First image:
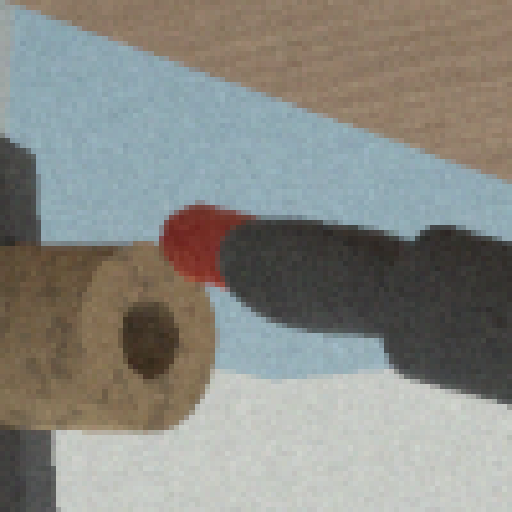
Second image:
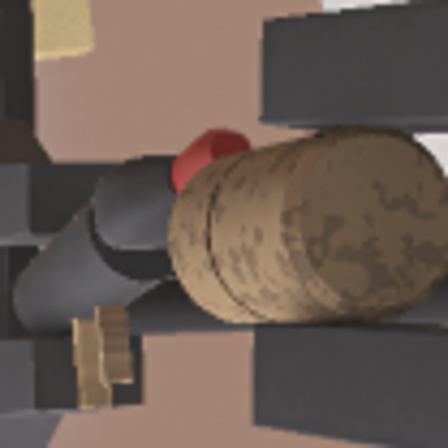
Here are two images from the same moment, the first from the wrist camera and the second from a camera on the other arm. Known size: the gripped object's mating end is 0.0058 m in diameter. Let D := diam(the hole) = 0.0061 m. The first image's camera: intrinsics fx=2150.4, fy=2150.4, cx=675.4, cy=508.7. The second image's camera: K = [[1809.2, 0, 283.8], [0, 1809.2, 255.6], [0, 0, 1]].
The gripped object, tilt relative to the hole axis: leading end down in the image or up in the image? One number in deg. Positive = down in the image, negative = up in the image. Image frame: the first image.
-12

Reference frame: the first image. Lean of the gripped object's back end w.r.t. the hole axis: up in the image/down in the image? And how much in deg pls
12° down
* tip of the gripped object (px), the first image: (179, 236)
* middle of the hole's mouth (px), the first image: (150, 338)
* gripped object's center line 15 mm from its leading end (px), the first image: (331, 276)
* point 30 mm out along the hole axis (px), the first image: (474, 341)
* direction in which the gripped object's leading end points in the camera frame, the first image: [-0.83, -0.25, 0.49]
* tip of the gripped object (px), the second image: (232, 152)
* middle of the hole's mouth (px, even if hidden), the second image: (249, 238)
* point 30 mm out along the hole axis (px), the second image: (132, 254)
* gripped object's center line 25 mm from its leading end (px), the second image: (139, 229)
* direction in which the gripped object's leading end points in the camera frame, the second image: [0.39, -0.25, -0.89]
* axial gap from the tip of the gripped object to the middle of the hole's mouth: 2.6 mm
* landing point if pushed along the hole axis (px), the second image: (243, 149)
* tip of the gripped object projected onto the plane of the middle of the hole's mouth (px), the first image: (153, 236)
